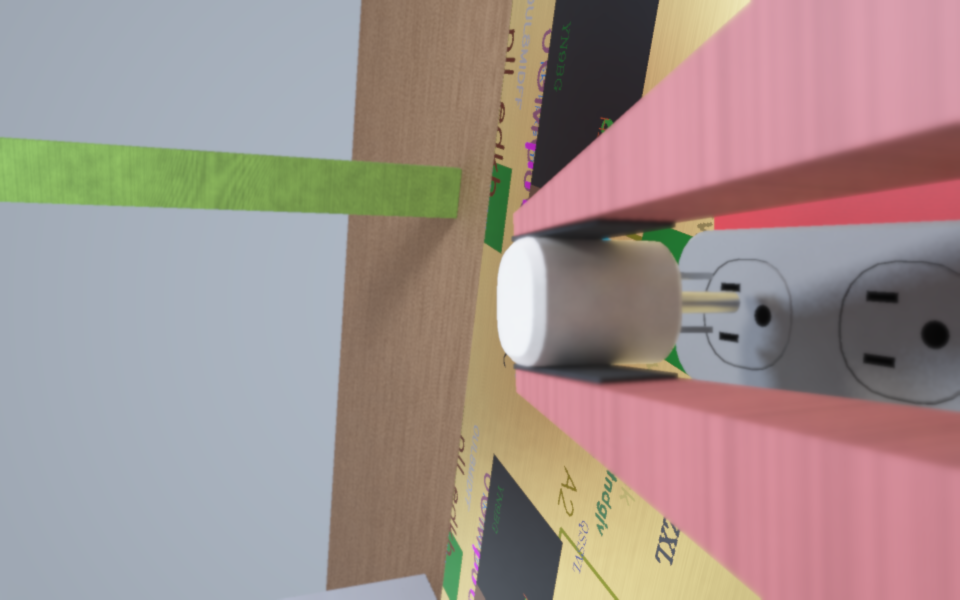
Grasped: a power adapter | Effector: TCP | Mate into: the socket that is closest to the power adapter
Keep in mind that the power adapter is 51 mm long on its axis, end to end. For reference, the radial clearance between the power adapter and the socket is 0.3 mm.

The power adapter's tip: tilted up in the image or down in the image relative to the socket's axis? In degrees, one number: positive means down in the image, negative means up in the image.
+1

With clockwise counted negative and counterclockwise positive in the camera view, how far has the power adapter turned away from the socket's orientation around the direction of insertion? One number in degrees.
+4°

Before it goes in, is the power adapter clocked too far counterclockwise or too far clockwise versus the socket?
counterclockwise

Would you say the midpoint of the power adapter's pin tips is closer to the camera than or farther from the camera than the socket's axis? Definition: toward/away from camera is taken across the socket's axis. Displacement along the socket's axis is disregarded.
closer

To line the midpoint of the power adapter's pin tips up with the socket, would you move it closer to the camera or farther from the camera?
farther

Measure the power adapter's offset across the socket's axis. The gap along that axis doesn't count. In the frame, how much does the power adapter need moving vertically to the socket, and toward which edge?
2.8 mm, toward the bottom edge

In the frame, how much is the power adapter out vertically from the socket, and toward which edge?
2.8 mm, toward the top edge

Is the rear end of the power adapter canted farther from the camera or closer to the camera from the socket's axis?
farther

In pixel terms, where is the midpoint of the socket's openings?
[744, 313]

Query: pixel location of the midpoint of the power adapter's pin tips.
[719, 302]

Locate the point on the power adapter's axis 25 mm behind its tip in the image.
[622, 302]

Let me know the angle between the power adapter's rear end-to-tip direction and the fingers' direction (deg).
97

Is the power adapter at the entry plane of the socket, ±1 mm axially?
no

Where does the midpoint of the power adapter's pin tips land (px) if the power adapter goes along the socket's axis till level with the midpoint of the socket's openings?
[759, 302]

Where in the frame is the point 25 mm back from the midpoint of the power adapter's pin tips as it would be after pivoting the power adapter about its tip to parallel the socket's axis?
[629, 304]

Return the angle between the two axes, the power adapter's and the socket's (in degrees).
7
